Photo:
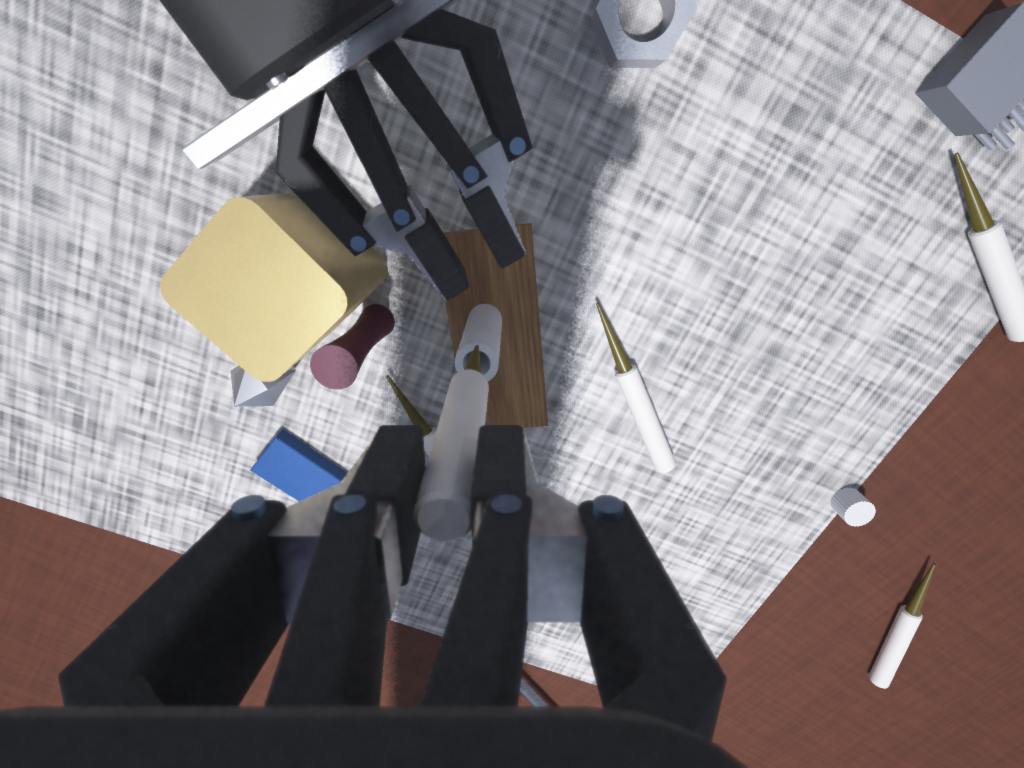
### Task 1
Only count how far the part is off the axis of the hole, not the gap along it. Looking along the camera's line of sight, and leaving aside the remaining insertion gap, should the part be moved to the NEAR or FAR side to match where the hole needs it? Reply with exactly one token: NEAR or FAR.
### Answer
FAR
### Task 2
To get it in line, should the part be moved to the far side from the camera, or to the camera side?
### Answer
To the far side from the camera, 8 mm.
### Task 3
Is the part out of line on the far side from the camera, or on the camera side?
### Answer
On the camera side, 8 mm.
